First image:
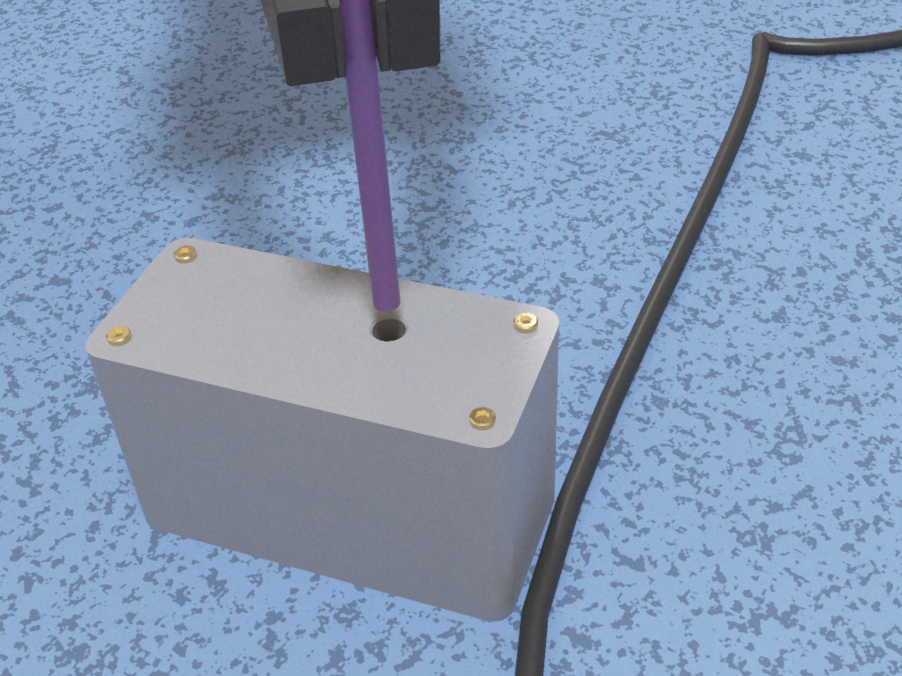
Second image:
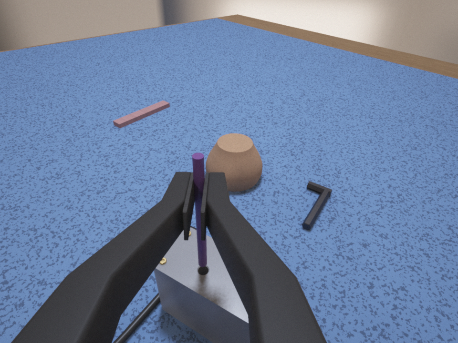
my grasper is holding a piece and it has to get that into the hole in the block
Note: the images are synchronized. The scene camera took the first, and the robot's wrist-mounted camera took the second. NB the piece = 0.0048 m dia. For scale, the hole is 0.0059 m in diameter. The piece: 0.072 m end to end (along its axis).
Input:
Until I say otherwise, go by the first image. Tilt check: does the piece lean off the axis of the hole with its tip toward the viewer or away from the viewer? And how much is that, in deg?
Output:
0°
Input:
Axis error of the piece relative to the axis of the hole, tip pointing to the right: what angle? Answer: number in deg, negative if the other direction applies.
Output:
0
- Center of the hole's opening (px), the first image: (388, 327)
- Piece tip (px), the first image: (386, 302)
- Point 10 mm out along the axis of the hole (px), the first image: (384, 284)
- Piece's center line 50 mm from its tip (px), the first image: (357, 37)
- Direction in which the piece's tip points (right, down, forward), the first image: [0.05, 0.74, 0.68]
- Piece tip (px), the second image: (202, 263)
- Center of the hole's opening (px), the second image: (203, 269)
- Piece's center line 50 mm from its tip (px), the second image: (199, 195)
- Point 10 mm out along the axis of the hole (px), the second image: (202, 259)
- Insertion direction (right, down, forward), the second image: [-0.03, 0.79, 0.61]
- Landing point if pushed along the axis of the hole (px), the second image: (203, 269)
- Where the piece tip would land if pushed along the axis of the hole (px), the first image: (389, 328)
